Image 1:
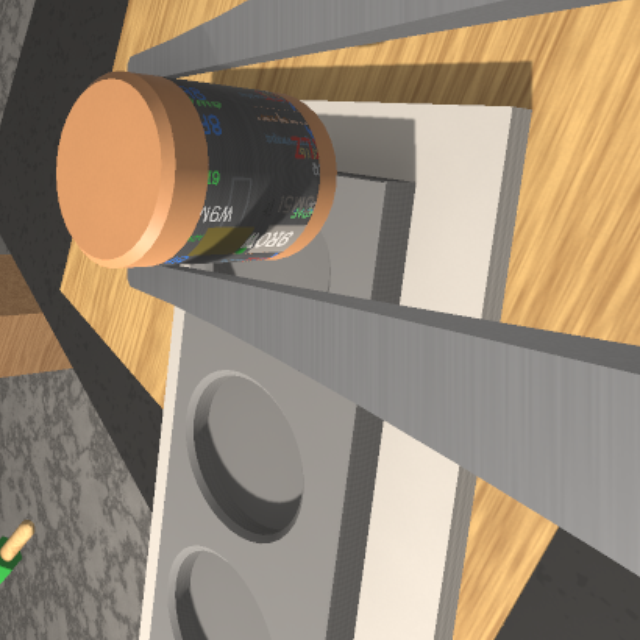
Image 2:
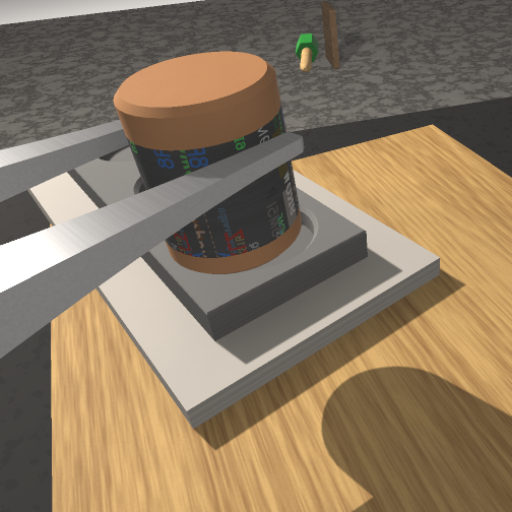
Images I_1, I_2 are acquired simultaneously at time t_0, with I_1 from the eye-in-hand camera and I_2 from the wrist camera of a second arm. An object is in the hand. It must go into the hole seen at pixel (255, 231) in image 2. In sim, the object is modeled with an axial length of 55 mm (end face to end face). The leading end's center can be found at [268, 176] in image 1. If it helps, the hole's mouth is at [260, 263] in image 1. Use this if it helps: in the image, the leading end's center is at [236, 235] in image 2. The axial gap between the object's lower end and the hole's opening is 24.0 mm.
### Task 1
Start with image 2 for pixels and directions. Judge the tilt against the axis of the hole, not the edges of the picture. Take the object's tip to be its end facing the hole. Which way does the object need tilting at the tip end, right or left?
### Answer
Left
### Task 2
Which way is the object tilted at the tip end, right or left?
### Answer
Right
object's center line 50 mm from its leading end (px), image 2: [199, 95]
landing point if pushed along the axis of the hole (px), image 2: [248, 288]
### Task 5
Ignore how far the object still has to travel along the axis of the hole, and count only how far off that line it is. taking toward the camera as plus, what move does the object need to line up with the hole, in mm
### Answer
-36 mm
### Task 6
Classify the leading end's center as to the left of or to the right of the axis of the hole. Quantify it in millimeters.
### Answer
left, 7 mm
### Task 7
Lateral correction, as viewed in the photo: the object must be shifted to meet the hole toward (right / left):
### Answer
Right
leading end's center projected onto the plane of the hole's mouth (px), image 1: [327, 178]
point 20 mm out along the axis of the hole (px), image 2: [247, 190]
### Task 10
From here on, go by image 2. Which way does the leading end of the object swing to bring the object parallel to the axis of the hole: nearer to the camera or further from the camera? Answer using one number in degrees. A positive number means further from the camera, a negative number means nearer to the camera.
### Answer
-1
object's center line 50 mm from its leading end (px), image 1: [121, 169]
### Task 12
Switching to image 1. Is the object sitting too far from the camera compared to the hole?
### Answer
No
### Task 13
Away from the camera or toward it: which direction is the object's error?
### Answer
Toward the camera.
